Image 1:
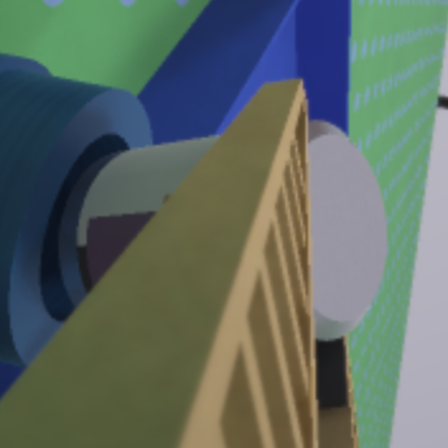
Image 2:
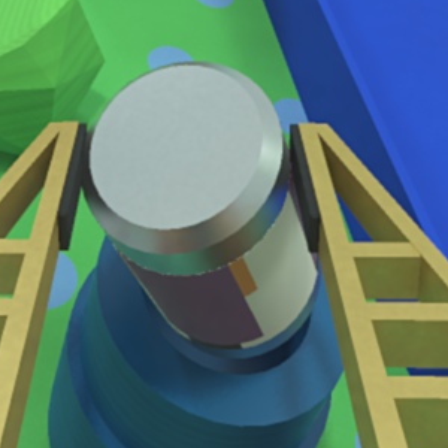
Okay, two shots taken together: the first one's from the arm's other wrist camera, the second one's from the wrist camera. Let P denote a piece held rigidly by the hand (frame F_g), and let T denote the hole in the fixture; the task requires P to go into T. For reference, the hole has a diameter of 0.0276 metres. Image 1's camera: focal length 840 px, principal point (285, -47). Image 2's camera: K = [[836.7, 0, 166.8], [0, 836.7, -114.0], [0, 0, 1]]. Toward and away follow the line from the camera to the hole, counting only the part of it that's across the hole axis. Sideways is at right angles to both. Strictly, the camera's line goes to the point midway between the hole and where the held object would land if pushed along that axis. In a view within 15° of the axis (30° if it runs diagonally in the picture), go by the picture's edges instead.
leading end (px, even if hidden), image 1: (120, 240)
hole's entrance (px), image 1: (92, 225)
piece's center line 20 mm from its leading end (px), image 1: (221, 233)
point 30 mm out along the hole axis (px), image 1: (280, 272)
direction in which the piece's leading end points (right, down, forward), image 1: [-0.79, 0.24, 0.57]
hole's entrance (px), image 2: (226, 284)
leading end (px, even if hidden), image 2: (239, 270)
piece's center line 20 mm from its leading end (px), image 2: (210, 212)
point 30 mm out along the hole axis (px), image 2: (278, 157)
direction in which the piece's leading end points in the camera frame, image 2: [0.26, 0.70, 0.66]
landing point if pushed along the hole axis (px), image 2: (230, 291)
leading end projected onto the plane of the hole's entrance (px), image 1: (88, 232)

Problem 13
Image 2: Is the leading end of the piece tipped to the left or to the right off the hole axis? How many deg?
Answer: right, 19 degrees

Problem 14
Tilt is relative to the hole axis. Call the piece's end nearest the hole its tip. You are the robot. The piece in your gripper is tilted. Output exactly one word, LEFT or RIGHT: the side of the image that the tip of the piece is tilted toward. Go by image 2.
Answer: RIGHT

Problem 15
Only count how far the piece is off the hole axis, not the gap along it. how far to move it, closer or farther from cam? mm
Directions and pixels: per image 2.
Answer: farther, 0.7 mm

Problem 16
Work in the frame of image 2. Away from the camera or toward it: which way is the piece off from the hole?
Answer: toward

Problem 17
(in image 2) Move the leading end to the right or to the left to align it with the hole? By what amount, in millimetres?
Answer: left, 1.0 mm

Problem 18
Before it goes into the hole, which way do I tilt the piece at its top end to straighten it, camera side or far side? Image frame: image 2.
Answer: Far side

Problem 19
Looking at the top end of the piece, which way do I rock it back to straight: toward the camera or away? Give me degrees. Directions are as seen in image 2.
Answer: Away from the camera, 22°
